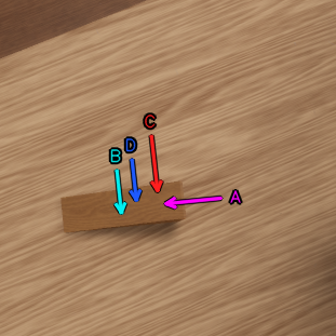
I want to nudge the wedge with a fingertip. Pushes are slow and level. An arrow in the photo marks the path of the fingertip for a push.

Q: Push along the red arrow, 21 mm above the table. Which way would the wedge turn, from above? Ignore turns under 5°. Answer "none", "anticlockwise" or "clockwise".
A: clockwise
